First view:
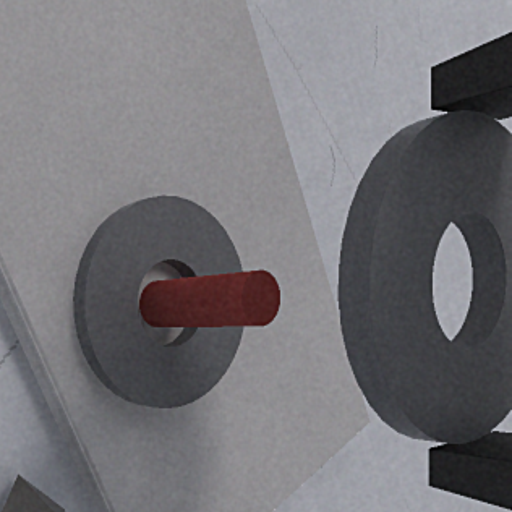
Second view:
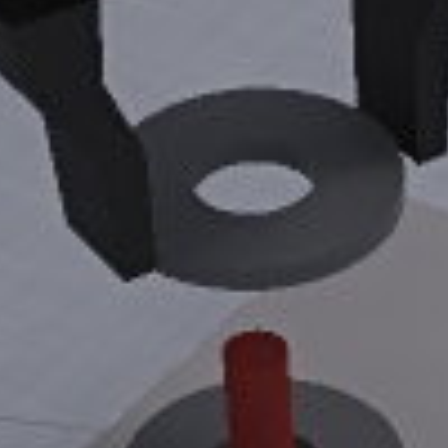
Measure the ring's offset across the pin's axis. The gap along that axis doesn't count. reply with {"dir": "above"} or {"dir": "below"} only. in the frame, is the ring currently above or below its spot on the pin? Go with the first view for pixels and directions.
{"dir": "above"}

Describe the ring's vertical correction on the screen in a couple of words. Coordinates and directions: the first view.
Move it down

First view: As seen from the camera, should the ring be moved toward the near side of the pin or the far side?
near

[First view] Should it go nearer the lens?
Yes
